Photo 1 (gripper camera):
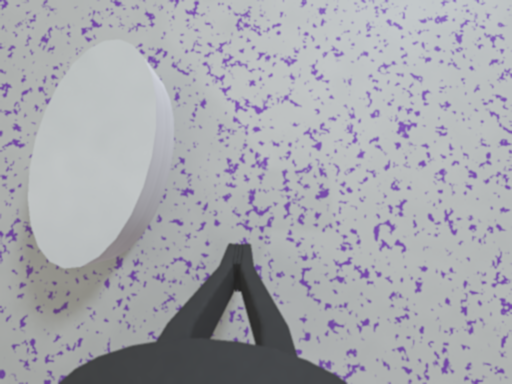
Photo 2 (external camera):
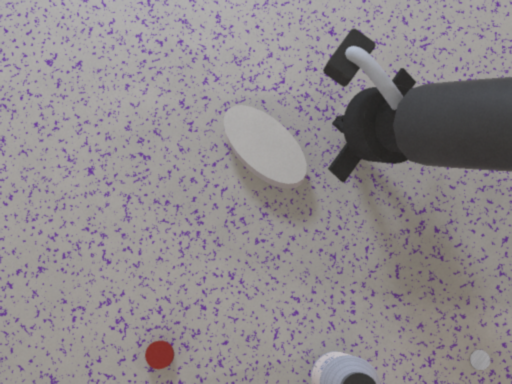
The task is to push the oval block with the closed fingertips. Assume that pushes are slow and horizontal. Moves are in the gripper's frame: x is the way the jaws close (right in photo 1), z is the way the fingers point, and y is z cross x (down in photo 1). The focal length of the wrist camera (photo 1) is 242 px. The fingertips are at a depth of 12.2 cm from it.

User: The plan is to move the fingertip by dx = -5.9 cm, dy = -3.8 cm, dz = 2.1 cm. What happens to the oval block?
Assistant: It slides along with almost no turn.
